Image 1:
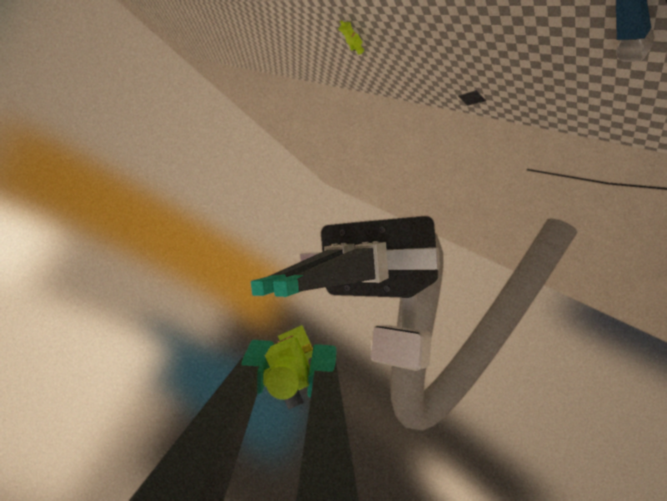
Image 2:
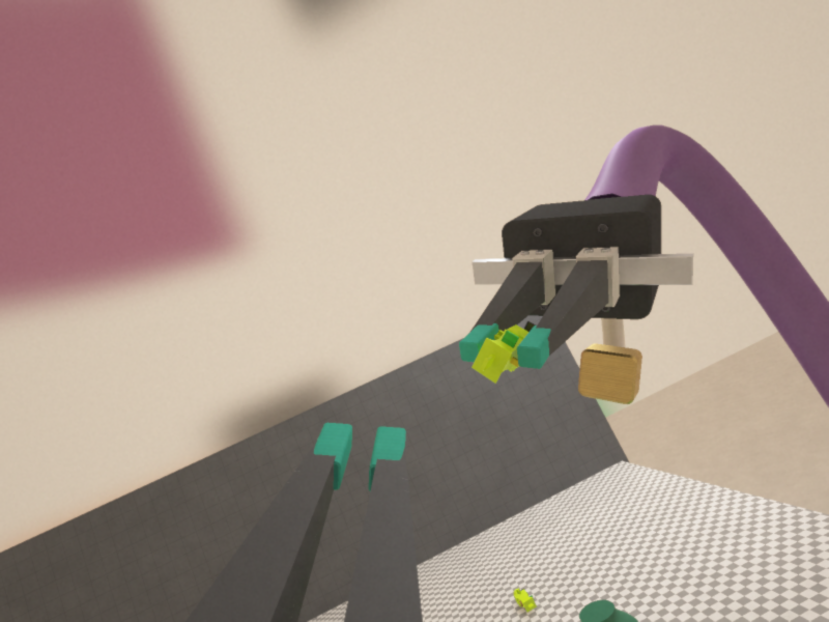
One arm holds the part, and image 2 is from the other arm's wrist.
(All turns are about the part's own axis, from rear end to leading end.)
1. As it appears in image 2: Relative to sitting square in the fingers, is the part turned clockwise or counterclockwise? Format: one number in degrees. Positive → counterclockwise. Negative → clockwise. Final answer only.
-28
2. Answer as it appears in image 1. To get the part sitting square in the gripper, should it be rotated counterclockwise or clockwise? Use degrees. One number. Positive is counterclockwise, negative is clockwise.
-28
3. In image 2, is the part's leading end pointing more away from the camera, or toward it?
toward
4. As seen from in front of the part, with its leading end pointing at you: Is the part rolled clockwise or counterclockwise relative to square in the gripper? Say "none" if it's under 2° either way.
clockwise
